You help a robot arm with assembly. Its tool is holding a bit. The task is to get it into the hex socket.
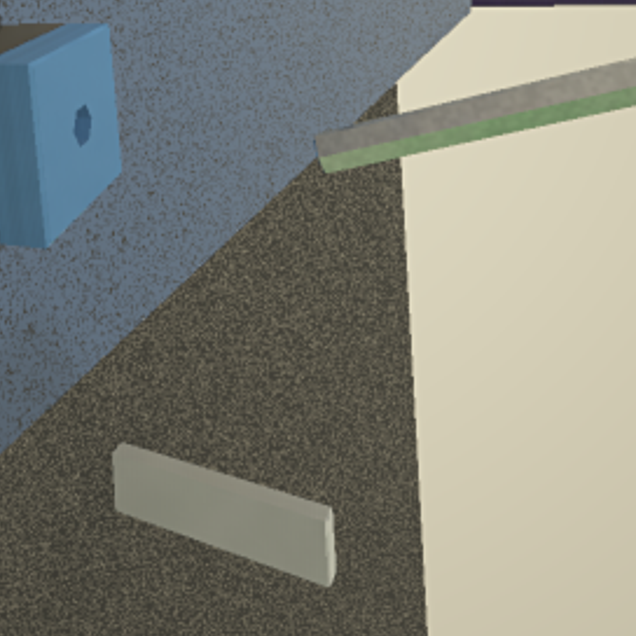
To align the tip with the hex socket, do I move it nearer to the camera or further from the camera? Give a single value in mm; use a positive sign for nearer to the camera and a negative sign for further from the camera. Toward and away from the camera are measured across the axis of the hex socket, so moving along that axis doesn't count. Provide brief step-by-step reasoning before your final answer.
Tip at (319, 153), hex socket at (82, 125)
Gap along the axis ≈ 24.4 mm
Pushed straight in, it lands at (64, 141)
Its miss has a component of 17.2 px nearer to the camera
Scale that way ≈ 4.45 px/mm
Offset = 17.2 / 4.45 = 3.9 mm
Final answer: -3.9

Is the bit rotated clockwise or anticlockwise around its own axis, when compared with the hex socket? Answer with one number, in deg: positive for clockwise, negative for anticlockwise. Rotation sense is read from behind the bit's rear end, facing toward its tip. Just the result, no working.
7

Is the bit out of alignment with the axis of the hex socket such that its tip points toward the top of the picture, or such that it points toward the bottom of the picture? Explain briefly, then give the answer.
Tip at (319, 153)
20 mm back along its center line: (568, 96)
If it were straight, that would be at (582, 166)
The difference has a component of 69.0 px toward the top of the picture
At about 13.38 px/mm, that's 69.0 / 13.38 = 5.2 mm
Its rear end leans asin(5.2 / 20) = 15° that way, so its tip points toward the bottom of the picture
Final answer: down

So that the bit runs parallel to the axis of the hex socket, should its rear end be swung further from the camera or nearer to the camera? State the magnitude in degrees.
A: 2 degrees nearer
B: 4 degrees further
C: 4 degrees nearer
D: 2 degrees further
B

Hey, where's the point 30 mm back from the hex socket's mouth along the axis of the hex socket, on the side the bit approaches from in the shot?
(390, 137)
